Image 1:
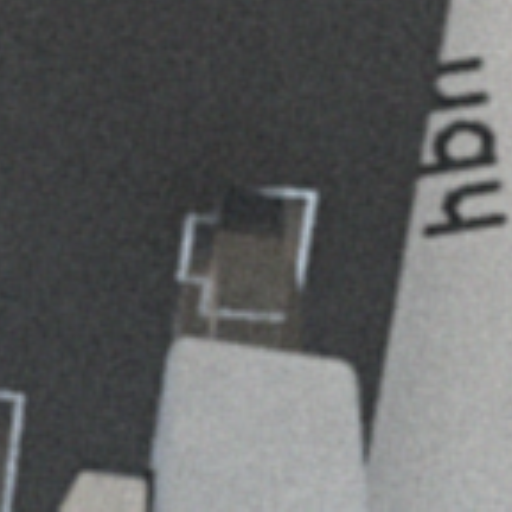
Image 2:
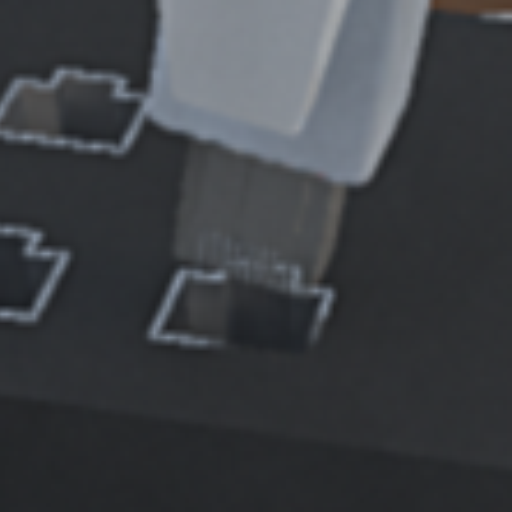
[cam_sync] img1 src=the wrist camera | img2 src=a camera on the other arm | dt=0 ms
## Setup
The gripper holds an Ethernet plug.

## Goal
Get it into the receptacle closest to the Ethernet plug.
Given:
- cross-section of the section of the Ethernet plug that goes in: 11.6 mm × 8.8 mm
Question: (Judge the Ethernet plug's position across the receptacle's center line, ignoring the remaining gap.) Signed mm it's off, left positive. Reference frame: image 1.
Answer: 1 mm
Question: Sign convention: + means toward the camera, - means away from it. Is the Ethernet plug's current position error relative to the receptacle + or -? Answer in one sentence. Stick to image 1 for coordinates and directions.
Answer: The error is +.
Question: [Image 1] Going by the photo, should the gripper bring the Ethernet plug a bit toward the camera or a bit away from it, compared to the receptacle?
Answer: A bit away from the camera, 1 mm.
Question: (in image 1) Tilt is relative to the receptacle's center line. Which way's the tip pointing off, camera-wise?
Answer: Away from the camera.
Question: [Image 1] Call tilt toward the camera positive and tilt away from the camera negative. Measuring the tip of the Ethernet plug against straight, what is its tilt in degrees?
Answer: -12°
